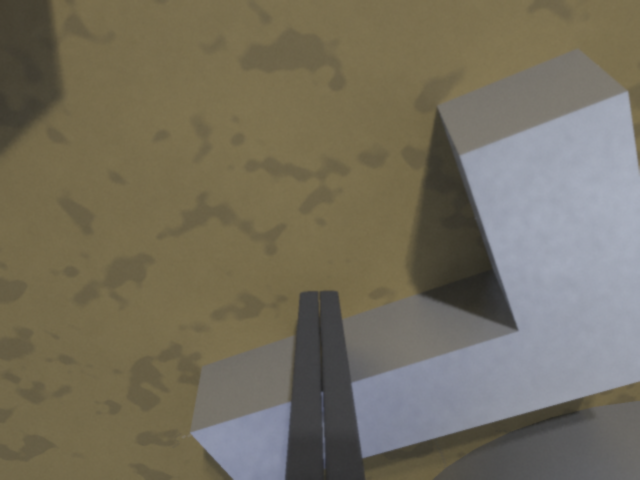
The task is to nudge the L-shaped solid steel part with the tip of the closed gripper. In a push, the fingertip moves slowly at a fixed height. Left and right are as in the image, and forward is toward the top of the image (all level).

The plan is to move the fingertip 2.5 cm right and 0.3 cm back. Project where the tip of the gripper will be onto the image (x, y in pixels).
(446, 323)

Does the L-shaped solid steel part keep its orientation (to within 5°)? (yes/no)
no
